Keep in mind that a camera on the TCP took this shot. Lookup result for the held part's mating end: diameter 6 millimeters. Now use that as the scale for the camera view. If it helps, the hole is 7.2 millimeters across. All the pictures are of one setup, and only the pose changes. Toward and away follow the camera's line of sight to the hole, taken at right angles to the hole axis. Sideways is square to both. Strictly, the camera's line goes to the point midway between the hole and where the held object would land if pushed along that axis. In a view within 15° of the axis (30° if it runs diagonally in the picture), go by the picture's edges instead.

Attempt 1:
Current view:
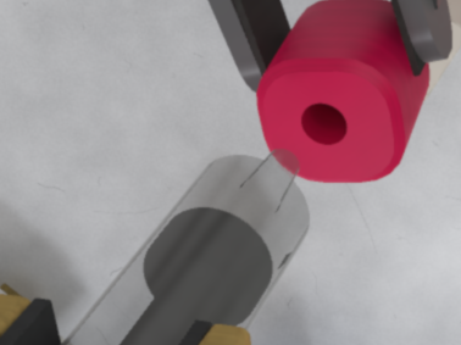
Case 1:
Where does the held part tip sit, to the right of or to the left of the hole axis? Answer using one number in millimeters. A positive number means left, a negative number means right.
2.7
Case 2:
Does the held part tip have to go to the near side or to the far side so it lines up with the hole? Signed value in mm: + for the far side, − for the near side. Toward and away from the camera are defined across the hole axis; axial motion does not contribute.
-1.8
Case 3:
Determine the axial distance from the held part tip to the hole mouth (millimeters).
12.0 mm

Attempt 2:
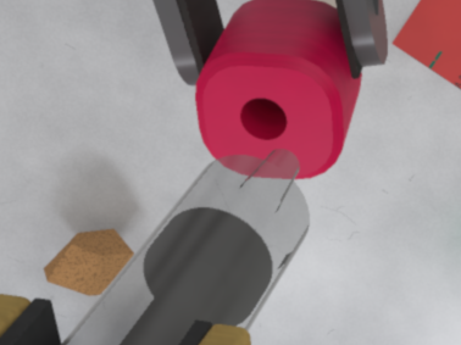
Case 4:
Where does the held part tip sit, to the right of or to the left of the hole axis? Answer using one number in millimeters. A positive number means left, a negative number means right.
-5.1
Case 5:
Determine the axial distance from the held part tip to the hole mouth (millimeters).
13.6 mm

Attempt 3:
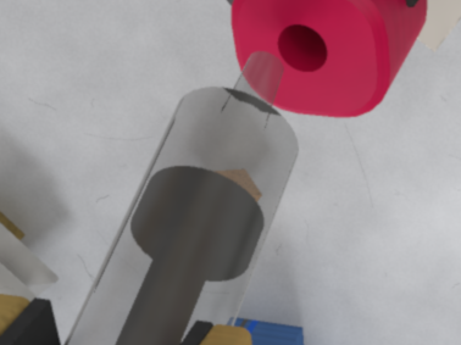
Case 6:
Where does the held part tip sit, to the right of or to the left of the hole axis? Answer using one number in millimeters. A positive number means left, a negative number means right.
2.5
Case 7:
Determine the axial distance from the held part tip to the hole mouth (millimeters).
5.7 mm

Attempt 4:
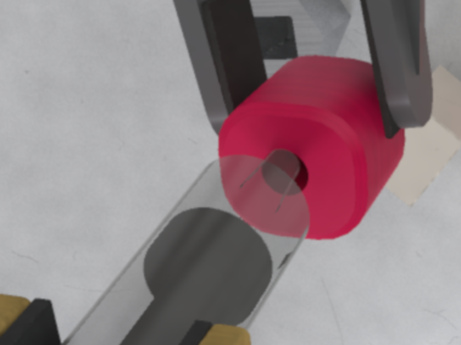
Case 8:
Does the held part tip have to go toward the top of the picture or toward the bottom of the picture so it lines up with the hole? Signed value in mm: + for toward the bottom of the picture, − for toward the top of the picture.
1.7
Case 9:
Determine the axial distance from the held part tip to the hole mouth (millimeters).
0.4 mm

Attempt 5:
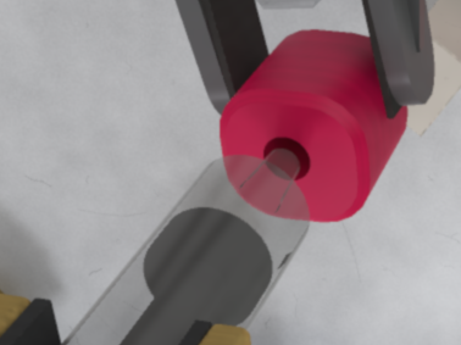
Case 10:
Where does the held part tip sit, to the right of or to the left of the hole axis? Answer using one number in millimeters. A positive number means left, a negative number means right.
0.0
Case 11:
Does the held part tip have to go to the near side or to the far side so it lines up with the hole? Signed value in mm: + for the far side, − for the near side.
0.0
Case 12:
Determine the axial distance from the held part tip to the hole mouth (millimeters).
1.4 mm

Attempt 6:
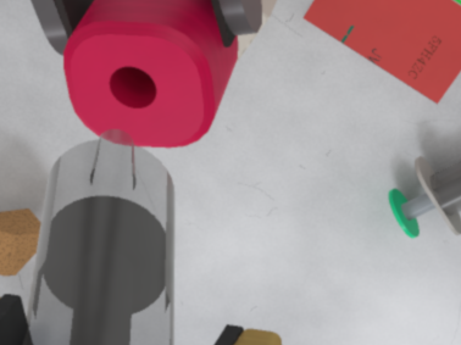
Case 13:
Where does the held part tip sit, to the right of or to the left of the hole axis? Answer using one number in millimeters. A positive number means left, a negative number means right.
-1.5
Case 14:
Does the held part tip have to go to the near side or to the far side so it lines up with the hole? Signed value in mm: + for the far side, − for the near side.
1.3
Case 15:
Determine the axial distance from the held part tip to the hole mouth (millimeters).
18.8 mm

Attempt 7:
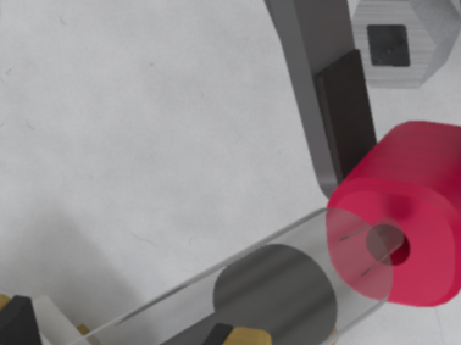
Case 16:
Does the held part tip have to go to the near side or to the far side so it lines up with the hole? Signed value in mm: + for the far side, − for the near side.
3.9
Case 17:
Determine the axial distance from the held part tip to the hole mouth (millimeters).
3.0 mm

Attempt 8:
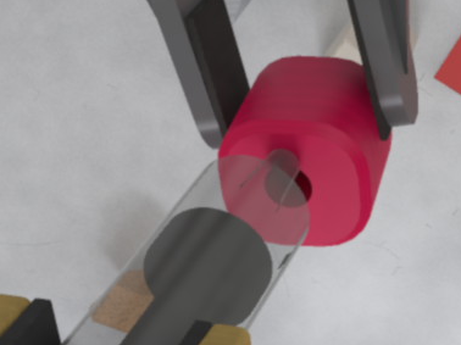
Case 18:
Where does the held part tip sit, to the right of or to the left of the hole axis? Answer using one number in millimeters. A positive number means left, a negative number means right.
1.9
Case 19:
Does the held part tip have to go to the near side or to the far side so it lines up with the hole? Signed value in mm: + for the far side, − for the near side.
3.7
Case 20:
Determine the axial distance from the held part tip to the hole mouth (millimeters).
0.4 mm
